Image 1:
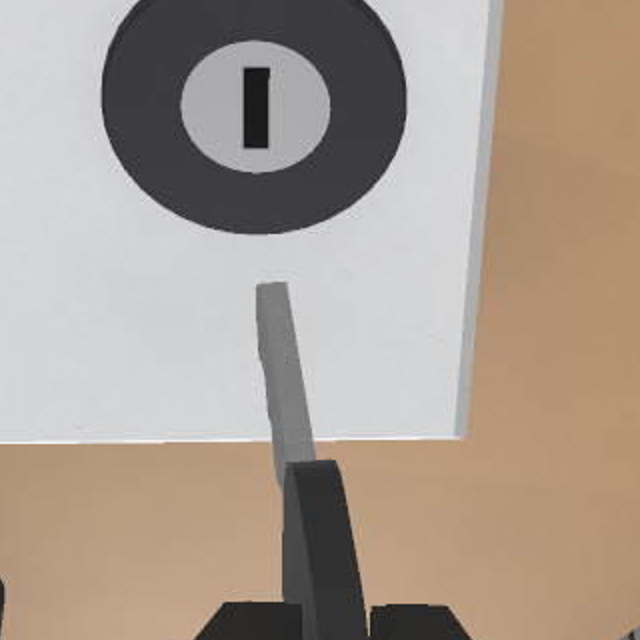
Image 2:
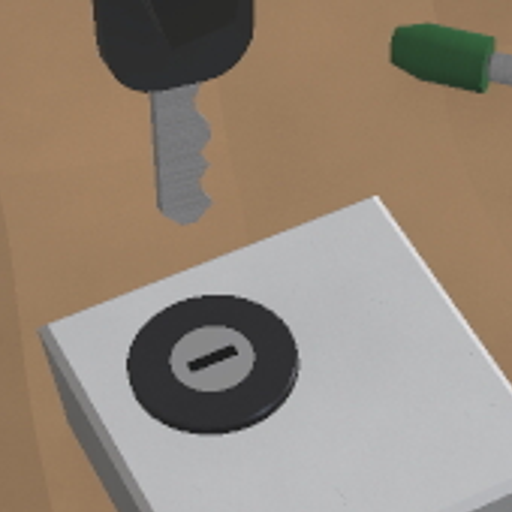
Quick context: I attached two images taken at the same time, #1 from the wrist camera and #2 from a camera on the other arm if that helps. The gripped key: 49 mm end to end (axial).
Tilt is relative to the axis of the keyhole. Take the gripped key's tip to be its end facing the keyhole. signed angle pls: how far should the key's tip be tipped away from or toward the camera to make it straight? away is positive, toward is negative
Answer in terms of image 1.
+9°

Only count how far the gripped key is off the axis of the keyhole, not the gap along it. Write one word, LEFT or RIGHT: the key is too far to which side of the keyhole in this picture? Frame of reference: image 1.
RIGHT

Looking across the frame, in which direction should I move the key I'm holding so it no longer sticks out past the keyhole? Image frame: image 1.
To the left.

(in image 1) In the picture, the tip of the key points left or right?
left

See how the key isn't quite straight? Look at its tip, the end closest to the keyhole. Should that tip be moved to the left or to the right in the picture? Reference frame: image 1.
Right

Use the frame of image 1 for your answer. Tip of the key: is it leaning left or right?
Left.
